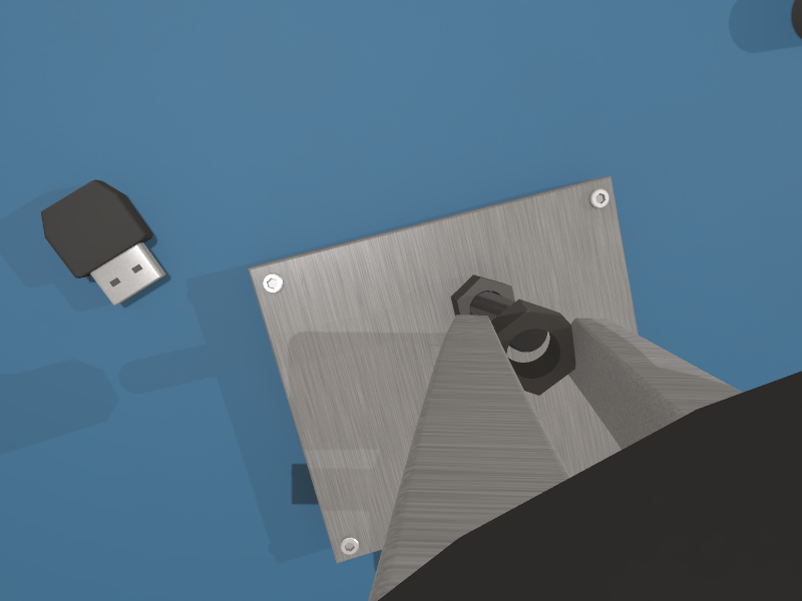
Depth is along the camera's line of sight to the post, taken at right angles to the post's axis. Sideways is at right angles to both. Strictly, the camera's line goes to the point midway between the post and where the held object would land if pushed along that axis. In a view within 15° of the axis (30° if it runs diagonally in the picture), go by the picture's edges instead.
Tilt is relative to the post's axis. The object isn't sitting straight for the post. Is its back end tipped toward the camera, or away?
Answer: Toward
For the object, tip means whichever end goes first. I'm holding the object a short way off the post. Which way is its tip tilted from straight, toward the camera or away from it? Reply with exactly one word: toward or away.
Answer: away
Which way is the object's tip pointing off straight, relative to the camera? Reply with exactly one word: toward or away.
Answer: away
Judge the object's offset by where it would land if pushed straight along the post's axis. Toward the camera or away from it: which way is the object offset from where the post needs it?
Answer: Toward
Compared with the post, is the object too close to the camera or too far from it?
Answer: Too close
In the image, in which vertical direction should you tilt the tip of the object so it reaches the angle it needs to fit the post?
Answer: Down
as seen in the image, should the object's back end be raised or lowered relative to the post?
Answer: it should be raised.
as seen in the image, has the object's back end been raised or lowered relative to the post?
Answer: it's been lowered.
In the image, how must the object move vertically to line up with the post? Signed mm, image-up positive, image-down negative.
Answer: +1.8 mm
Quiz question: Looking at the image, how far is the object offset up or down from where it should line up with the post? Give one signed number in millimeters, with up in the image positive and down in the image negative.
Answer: -1.8 mm
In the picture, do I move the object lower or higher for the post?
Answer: Move it higher in the picture.
